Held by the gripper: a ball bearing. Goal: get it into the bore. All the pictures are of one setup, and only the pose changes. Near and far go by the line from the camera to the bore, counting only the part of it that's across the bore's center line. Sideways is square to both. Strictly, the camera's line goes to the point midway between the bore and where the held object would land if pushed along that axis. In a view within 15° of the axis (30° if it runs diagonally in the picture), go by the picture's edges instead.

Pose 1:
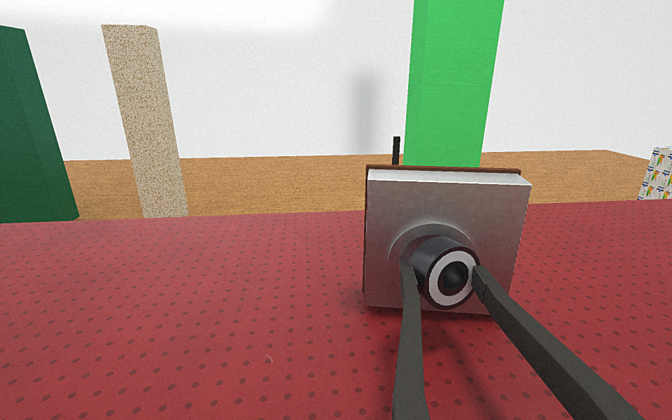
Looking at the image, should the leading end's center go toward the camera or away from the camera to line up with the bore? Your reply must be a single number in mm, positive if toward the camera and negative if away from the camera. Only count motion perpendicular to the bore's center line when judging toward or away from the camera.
-3.3
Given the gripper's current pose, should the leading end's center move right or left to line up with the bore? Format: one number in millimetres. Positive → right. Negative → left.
-1.3
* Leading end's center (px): (435, 266)
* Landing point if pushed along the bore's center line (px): (432, 258)

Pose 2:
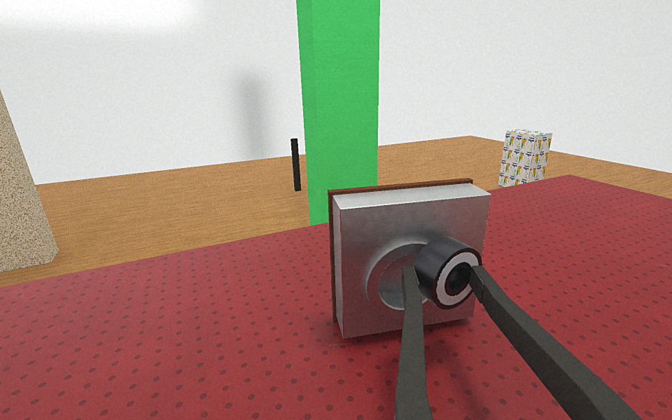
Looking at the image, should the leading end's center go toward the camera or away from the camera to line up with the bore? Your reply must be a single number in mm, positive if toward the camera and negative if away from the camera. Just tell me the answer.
-4.1
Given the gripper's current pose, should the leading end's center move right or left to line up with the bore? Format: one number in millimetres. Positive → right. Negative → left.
-19.0
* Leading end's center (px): (436, 265)
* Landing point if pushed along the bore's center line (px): (430, 259)

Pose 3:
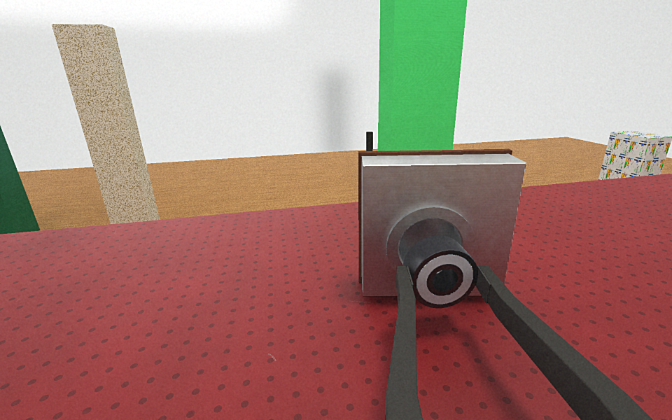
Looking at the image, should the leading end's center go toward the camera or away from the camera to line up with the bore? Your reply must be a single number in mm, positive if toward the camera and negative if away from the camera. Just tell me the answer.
4.3
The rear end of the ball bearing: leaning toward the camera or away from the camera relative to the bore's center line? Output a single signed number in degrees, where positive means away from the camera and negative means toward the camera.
4
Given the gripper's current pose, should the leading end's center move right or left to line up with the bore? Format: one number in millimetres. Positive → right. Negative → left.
2.0
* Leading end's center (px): (434, 264)
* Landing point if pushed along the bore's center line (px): (429, 254)

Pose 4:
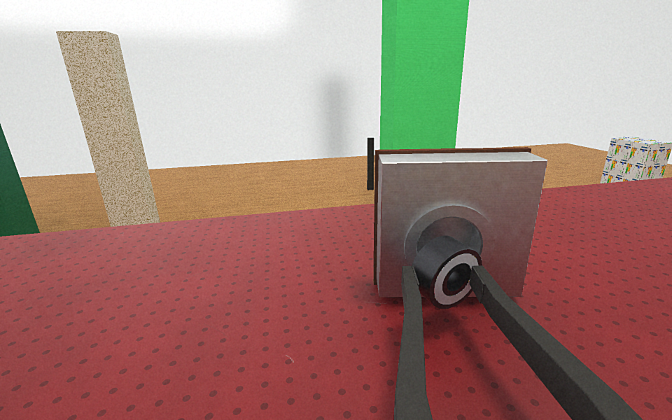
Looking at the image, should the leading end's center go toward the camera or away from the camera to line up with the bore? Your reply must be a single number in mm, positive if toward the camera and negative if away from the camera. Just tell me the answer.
1.1
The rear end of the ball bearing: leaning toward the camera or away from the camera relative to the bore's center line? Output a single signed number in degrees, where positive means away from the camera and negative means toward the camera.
17
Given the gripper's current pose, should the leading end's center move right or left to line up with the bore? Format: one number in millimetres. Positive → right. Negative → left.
11.5
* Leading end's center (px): (436, 264)
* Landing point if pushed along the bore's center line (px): (432, 256)

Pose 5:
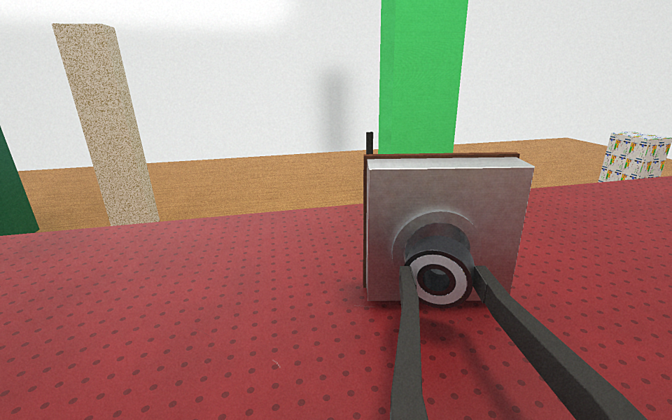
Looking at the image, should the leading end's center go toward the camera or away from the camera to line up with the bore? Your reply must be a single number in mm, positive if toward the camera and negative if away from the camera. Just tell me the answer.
2.9
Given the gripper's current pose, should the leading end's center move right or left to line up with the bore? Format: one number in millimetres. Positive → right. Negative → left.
1.2
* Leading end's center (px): (440, 264)
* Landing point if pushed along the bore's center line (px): (436, 257)

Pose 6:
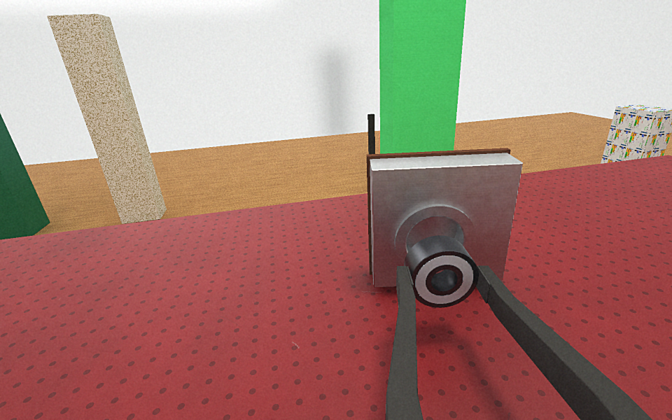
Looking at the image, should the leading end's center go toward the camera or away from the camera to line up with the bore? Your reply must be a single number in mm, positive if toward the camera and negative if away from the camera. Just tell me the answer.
-5.3
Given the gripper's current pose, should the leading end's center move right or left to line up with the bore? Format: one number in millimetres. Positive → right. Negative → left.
4.9
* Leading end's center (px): (435, 263)
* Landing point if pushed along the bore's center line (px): (425, 239)

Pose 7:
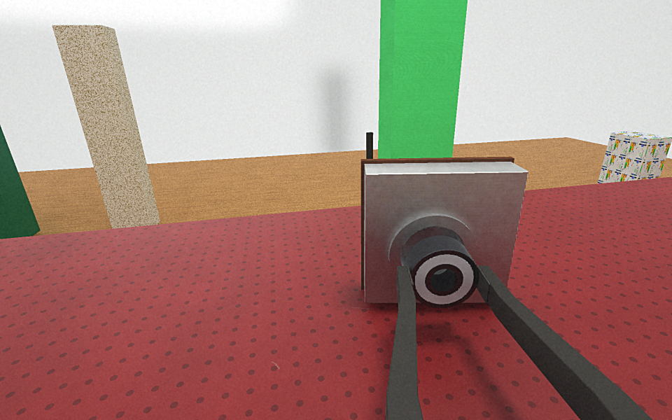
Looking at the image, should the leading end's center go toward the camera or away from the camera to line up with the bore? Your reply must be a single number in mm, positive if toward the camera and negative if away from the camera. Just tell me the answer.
0.0
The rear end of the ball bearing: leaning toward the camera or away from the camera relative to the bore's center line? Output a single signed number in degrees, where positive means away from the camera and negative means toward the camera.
0
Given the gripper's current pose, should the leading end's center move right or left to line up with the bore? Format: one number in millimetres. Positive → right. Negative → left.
0.0
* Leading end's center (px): (436, 264)
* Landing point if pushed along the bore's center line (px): (432, 255)

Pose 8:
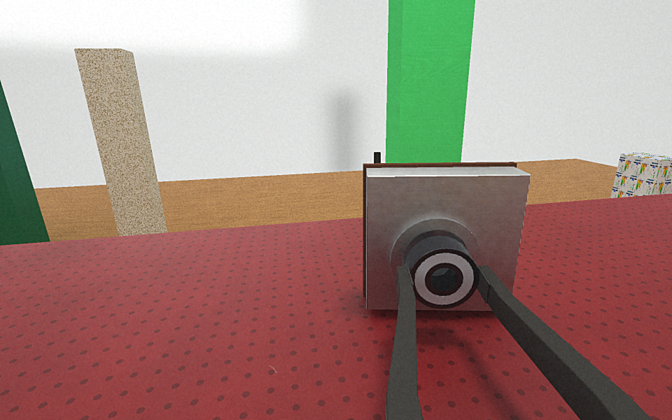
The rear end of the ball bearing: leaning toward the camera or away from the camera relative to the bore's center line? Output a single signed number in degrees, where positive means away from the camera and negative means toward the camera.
0
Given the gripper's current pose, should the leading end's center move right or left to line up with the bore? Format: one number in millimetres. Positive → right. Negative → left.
0.1
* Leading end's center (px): (437, 265)
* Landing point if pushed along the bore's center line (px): (434, 260)
